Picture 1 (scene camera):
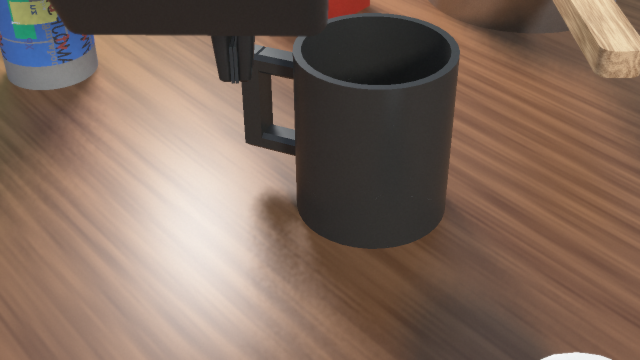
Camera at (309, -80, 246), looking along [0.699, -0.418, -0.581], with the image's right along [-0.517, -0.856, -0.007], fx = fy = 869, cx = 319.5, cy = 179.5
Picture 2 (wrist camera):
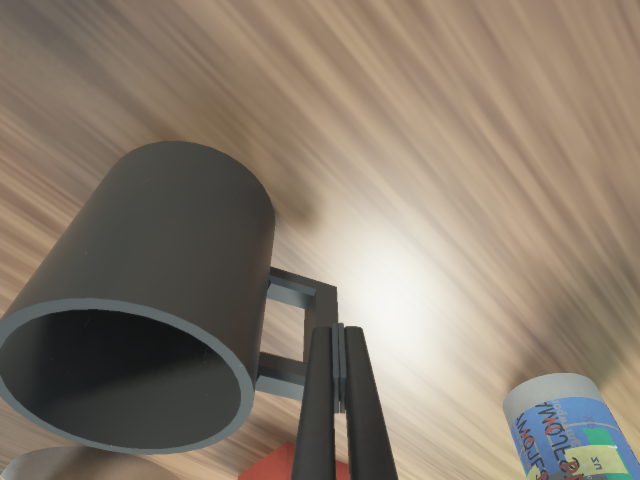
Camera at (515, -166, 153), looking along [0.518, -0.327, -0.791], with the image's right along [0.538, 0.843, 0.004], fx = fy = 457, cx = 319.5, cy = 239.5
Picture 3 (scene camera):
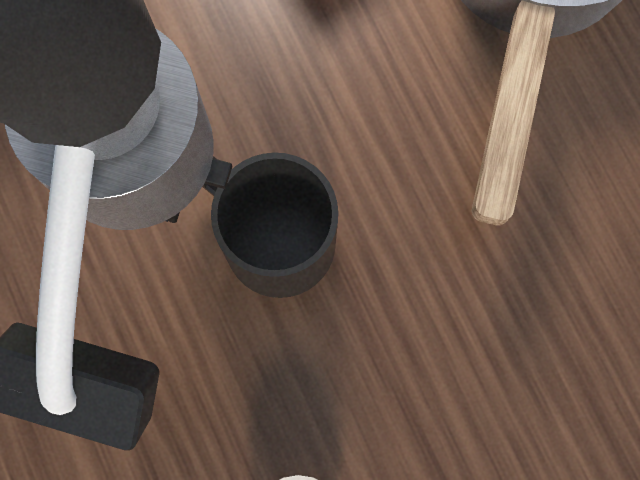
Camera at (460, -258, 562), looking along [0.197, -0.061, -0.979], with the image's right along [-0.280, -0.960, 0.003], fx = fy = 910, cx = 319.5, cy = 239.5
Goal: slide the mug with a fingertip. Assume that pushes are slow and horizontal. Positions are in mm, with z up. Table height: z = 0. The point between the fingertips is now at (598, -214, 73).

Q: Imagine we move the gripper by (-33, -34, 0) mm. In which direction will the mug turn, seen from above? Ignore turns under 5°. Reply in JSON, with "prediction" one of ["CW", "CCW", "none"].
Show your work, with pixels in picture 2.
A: The push goes from (337, 341) to (154, 318).
In picture 2, it goes mostly left.
The center of mass is at (186, 281). Projected to the push's height, it's at (154, 375).
The push's line passes above the center of mass.
Pushing left, above the center of mass, turns it counterclockwise.
Answer: {"prediction": "CCW"}
